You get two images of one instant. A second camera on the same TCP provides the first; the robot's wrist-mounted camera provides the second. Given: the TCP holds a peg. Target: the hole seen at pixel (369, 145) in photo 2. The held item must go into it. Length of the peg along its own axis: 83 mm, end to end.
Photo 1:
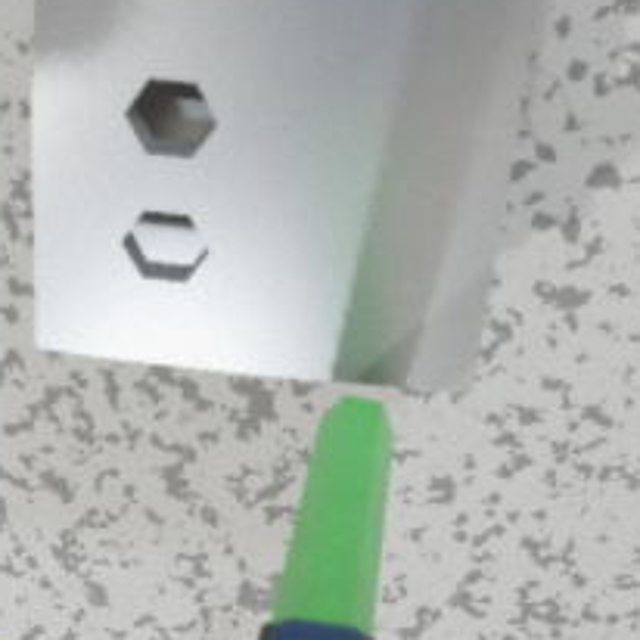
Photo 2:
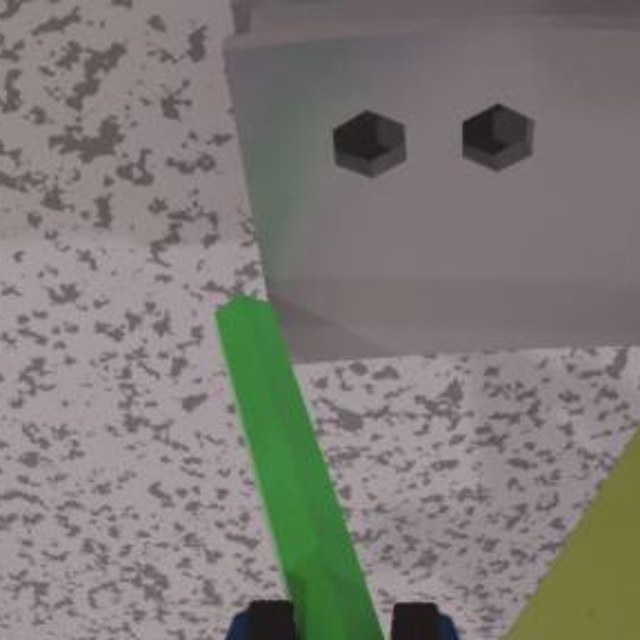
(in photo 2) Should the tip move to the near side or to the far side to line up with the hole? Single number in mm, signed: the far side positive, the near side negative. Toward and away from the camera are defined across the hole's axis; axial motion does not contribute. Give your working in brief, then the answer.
Photo 2: tip at (243, 320), hole at (369, 145)
Photo 1: tip at (357, 427), hole at (165, 247)
Let g be the gap along the axis, d the offset away from photo 2's camera, and s the offset to the right in photo 2
s ≈ -22.1 mm
In photo 2 it looks 29.7 mm out along the axis: 0.5 g + 0.86 d + 0.12 s = 29.7
In photo 1 it looks 36.9 mm across the axis (right is positive): 0.99 d - 0.12 s = 36.9
Solving: g = 5.2 mm, d = 34.6 mm
Answer: -34.6
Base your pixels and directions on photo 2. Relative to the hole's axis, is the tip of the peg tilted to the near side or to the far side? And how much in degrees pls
far side, 6°
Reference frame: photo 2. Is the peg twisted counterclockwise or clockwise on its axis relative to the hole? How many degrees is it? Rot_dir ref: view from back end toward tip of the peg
clockwise, 5°
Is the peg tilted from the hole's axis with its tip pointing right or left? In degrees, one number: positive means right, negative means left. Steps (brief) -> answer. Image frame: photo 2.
Tip at (243, 320)
50 mm back along its center line: (299, 505)
If it were straight, that would be at (232, 534)
The difference has a component of 68.2 px right
At about 6.66 px/mm, that's 68.2 / 6.66 = 10.2 mm
Its back end leans asin(10.2 / 50) = 12° that way, so its tip points left
Answer: -12
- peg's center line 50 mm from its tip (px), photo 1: (327, 594)
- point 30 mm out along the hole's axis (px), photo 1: (130, 358)
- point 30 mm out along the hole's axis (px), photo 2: (380, 247)
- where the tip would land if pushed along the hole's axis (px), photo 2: (244, 301)
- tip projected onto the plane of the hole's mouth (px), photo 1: (357, 406)
